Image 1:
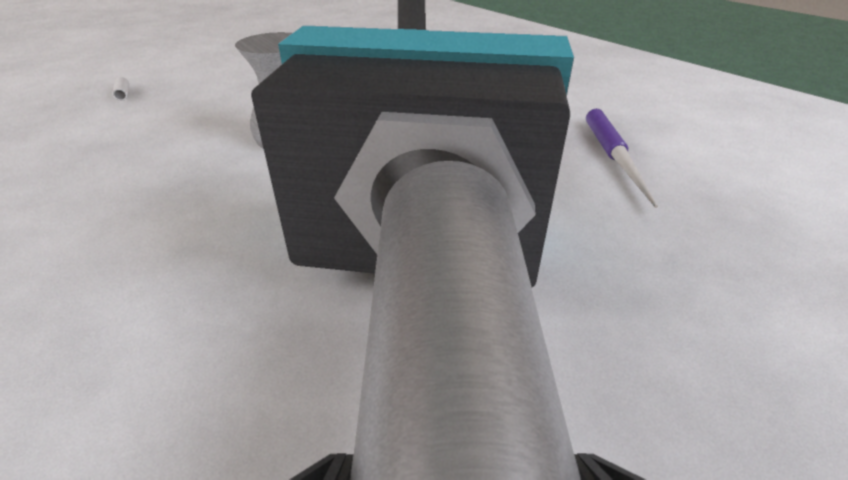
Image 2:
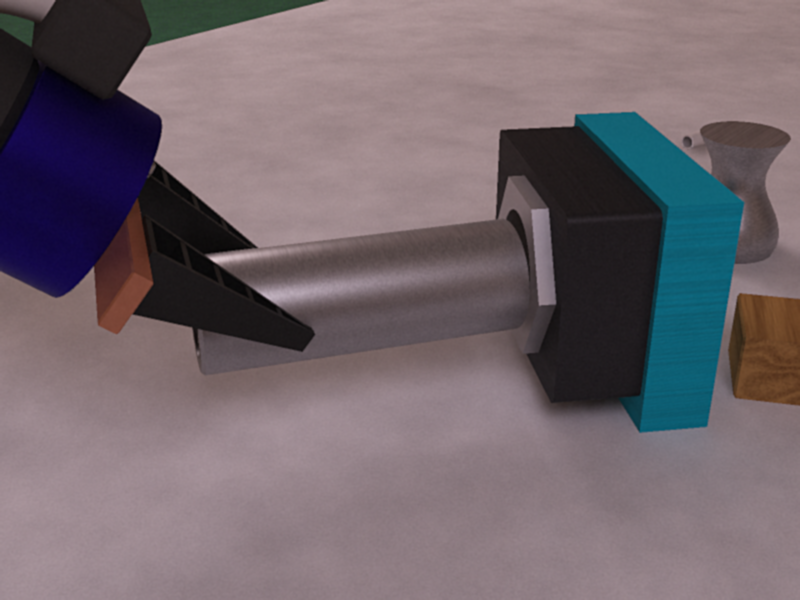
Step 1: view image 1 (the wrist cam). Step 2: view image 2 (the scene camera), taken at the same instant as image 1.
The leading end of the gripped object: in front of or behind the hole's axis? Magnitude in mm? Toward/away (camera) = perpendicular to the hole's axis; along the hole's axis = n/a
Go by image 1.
0 mm
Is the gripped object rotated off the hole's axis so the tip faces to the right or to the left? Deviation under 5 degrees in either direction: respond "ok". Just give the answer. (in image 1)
left
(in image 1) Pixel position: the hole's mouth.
(432, 206)
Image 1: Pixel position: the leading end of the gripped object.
(446, 217)
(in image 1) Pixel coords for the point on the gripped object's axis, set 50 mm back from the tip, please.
(455, 350)
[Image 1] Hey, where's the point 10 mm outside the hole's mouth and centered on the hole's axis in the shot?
(427, 225)
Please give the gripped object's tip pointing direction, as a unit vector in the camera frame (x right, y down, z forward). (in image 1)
[0.00, -0.62, 0.78]
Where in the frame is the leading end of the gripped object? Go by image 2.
(507, 273)
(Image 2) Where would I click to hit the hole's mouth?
(515, 264)
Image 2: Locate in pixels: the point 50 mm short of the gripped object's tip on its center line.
(368, 292)
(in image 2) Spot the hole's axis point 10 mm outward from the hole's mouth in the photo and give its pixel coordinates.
(487, 266)
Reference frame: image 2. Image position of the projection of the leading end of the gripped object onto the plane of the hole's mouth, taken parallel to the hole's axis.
(518, 273)
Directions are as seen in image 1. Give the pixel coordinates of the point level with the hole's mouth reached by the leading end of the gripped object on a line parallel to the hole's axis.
(447, 210)
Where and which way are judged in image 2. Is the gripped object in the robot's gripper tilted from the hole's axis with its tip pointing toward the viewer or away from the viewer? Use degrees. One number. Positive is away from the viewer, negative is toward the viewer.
7
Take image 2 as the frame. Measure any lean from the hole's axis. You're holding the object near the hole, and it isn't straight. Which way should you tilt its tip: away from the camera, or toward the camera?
toward
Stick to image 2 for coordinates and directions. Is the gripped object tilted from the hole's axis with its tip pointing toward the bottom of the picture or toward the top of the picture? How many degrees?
up, 4 degrees
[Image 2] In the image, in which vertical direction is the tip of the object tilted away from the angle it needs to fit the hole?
Up
